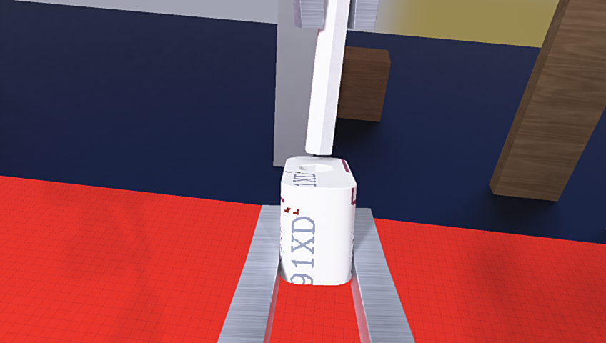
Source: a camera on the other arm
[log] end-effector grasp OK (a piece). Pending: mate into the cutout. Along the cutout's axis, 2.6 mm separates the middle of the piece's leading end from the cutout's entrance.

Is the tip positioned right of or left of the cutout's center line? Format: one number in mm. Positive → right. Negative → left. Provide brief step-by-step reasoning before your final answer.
Tip at (318, 152), cutout at (316, 167)
Gap along the axis ≈ 2.6 mm
Pushed straight in, it lands at (317, 161)
Its miss has a component of 1.4 px right
Scale that way ≈ 3.51 px/mm
Offset = 1.4 / 3.51 = 0.4 mm
Answer: 0.4
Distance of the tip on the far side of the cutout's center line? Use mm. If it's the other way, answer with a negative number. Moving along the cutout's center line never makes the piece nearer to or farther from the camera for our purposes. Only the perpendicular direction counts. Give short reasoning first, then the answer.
Tip at (318, 152), cutout at (316, 167)
Gap along the axis ≈ 2.6 mm
Pushed straight in, it lands at (317, 161)
Its miss has a component of 6.6 px away from the camera
Scale that way ≈ 0.73 px/mm
Offset = 6.6 / 0.73 = 9.0 mm
Answer: 9.0
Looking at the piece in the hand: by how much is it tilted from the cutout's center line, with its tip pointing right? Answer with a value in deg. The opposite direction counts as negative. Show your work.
Tip at (318, 152)
30 mm back along its center line: (330, 47)
If it were straight, that would be at (321, 46)
The difference has a component of 8.3 px right
At about 3.59 px/mm, that's 8.3 / 3.59 = 2.3 mm
Its tail end leans asin(2.3 / 30) = 4° that way, so its tip points left
Answer: -4
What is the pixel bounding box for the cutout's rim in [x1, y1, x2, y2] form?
[300, 164, 332, 171]
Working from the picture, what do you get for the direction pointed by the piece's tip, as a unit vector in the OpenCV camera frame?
[-0.10, 0.97, 0.22]
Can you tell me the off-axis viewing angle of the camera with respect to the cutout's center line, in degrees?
77°
